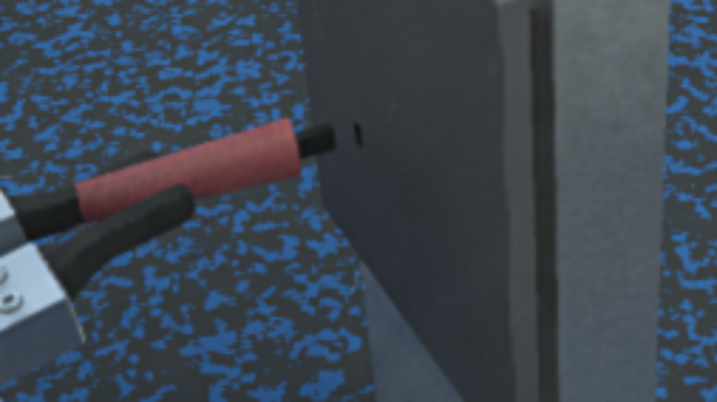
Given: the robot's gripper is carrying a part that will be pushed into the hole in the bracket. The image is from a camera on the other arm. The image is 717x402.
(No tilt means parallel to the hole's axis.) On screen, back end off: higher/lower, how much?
Higher, 3°
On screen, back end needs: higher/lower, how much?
Lower, 3°
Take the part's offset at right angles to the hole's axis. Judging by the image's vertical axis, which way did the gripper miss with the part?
Up
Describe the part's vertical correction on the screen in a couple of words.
Move it down
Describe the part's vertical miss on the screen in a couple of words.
Too far up
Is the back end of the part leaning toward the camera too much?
No
